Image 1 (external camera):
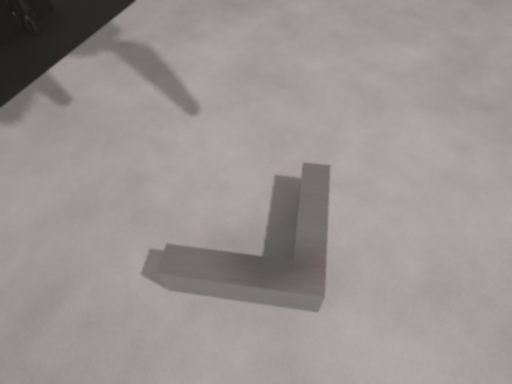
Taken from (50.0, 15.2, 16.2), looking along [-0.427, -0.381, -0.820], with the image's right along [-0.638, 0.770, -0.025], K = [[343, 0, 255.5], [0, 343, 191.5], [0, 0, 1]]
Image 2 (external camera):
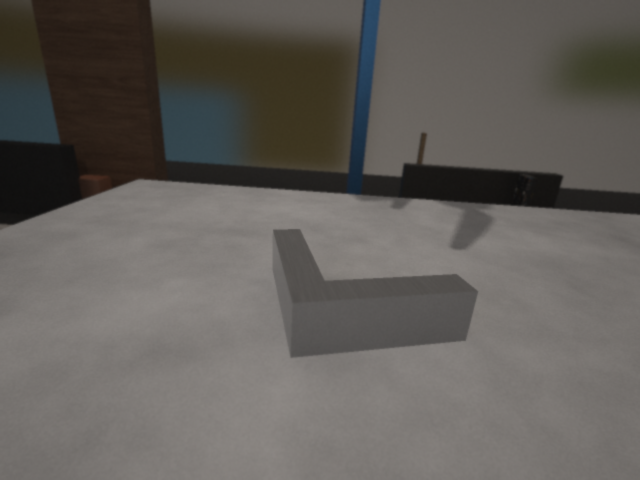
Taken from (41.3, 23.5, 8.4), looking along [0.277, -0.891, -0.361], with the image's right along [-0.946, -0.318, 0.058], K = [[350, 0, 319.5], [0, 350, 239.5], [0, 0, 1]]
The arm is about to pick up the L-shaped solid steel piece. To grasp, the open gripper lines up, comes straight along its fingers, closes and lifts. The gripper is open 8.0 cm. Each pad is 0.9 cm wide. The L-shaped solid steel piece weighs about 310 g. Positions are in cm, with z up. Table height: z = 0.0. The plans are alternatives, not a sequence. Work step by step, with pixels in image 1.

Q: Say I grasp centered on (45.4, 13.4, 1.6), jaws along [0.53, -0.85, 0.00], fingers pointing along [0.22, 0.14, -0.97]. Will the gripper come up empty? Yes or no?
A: Open fingertips: (209, 286) and (398, 309)
Their height above the table: 1.6 cm
Way in: a finger hits the L-shaped solid steel piece at (209, 270).
Answer: Yes

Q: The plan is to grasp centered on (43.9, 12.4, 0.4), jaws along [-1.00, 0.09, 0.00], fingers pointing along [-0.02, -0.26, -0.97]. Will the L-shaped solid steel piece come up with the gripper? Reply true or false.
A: Open fingertips: (241, 330) and (350, 217)
Their height above the table: 0.4 cm
Way in: clear.
The fingers overlap it by 2.0 cm from their tips.
They meet a corner or a slope.
That's too steep for friction to hold.
Answer: false
